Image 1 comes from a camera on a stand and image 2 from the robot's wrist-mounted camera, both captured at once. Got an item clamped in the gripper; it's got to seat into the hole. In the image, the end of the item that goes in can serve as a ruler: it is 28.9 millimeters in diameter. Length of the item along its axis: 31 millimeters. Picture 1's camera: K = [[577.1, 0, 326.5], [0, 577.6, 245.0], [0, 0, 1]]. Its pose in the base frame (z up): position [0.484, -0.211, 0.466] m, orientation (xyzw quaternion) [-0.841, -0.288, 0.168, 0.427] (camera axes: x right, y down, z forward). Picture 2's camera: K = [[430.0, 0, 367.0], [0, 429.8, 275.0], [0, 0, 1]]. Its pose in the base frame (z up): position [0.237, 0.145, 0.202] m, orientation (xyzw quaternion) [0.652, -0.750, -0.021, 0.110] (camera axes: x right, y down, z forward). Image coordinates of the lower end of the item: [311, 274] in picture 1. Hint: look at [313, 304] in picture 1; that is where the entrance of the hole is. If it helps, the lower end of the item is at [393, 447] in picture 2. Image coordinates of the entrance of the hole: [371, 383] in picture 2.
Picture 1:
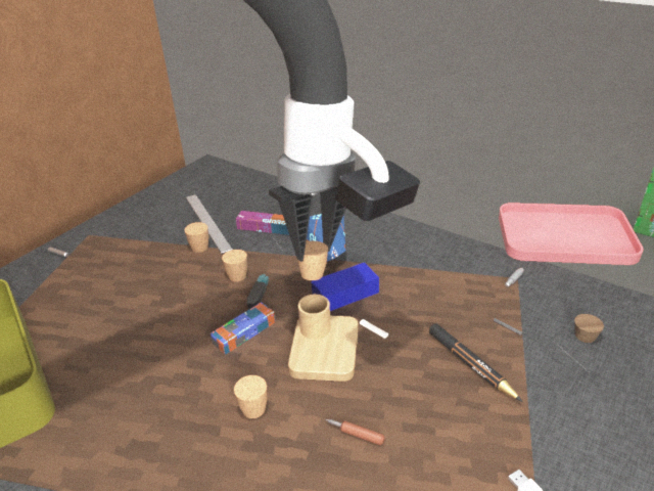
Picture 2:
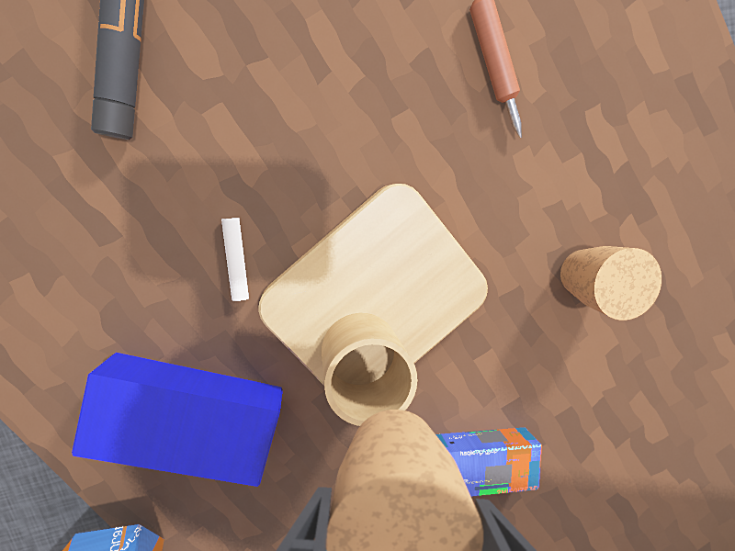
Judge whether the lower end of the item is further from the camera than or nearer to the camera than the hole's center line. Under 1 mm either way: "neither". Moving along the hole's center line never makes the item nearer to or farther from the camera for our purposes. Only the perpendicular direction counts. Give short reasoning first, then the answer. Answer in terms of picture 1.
Picture 1: leading end at [311, 274], hole at [313, 304]
Picture 2: leading end at [393, 447], hole at [371, 383]
Let g be the gap along the axis, d the offset away from picture 1's camera, and s the offset to the right in picture 1
s ≈ 0.0 mm
In picture 1 it looks 30.4 mm out along the axis: 0.75 g + 0.66 d = 30.4
In picture 2 it looks 0.0 mm across the axis (right is positive): -0.85 d - 0.53 s = 0.0
Solving: g = 40.5 mm, d = 0.0 mm
Answer: neither
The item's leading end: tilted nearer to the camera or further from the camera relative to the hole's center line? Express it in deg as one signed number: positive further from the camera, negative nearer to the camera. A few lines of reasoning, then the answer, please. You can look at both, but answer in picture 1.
If it were straight, the item would be seen about 52° from end-on
It's seen about 58° from end-on
Its tail end leans 58 - 52 = 6° further from the camera, so its leading end points nearer to the camera
Answer: -6
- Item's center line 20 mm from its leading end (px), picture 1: [312, 257]
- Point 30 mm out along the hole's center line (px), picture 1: [312, 282]
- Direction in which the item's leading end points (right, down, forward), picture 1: [-0.04, 0.87, 0.49]
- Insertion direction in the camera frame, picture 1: [0.04, 0.81, 0.58]
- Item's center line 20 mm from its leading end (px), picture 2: [400, 501]
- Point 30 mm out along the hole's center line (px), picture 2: [386, 427]
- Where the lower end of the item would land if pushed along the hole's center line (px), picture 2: [371, 383]
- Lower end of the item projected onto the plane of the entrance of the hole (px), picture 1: [313, 304]
